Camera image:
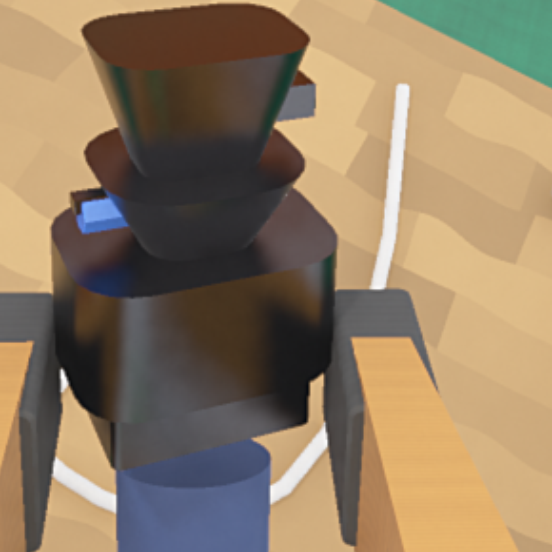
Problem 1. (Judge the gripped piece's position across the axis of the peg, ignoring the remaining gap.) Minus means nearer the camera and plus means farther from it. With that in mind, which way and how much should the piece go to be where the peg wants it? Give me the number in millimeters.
+3.2 mm
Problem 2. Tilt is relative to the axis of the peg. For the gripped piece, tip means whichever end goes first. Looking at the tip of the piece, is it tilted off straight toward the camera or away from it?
Away
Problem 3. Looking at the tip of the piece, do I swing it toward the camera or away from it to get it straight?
Toward
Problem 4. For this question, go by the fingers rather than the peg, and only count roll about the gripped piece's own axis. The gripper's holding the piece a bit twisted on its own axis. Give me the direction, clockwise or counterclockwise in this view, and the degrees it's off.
Counterclockwise, 19°
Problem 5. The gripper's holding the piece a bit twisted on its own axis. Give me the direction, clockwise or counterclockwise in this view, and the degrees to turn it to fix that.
Clockwise, 19°
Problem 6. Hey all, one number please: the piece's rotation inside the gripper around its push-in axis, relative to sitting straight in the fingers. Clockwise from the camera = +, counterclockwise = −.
-19°
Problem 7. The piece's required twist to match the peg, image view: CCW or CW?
CW
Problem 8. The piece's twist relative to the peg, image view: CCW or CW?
CCW
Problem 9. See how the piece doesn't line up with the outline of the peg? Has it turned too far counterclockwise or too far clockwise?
counterclockwise
